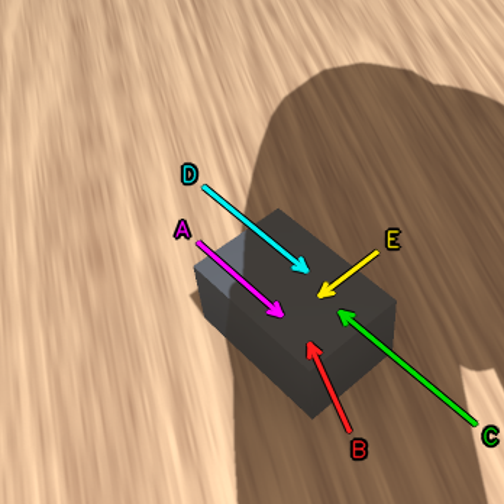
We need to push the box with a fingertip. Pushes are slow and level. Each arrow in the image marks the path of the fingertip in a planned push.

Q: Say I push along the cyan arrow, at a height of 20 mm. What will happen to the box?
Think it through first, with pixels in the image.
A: The push goes from [204, 187] to [306, 270].
In the image, it goes mostly right.
The center of mass is at [294, 309]. Projected to the push's height, it's at [294, 302].
The push's line passes above the center of mass.
Pushing right, above the center of mass, turns it clockwise.
Answer: It slides, and turns clockwise by about 20° (seen from above).
